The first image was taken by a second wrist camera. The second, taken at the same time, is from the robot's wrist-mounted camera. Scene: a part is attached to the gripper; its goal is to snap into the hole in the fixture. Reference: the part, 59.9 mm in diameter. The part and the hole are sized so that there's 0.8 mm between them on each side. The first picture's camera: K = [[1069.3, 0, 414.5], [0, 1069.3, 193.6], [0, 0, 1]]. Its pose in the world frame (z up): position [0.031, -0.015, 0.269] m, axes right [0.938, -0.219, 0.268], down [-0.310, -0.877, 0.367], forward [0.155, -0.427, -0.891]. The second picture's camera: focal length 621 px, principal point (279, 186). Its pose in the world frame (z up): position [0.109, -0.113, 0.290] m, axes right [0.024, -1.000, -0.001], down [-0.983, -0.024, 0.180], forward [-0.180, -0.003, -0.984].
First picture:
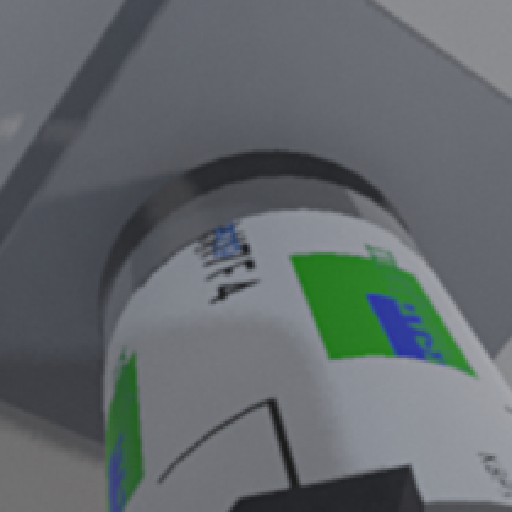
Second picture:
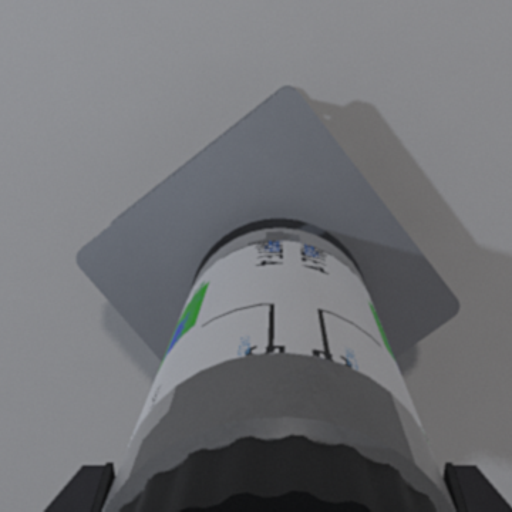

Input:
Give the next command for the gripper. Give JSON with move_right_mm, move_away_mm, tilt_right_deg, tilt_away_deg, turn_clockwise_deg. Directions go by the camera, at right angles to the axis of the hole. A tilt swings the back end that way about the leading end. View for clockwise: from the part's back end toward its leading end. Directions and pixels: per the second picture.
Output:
{"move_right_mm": -0.2, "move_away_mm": 0.1, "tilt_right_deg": 0, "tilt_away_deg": 0, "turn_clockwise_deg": 0}
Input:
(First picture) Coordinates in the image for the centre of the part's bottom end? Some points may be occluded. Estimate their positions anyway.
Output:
(272, 324)
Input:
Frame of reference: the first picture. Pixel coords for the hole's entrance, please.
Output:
(264, 301)
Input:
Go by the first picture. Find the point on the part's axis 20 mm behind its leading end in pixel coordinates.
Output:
(290, 381)
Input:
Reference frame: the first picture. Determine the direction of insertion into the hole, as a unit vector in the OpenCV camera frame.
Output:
[-0.27, -0.37, 0.89]
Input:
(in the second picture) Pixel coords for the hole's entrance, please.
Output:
(278, 304)
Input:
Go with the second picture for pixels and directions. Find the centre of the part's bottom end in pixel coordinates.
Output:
(279, 314)
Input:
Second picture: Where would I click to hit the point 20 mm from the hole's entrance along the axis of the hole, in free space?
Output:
(278, 327)
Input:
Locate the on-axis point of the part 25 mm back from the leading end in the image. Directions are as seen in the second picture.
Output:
(279, 347)
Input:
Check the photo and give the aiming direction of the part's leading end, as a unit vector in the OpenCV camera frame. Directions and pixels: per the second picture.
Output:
[0.00, -0.18, 0.98]
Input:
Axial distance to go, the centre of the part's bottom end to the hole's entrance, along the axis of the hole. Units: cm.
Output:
0.92 cm
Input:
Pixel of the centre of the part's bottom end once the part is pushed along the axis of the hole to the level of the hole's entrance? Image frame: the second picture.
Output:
(279, 304)
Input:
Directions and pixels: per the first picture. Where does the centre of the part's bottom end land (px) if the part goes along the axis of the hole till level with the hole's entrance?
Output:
(265, 301)
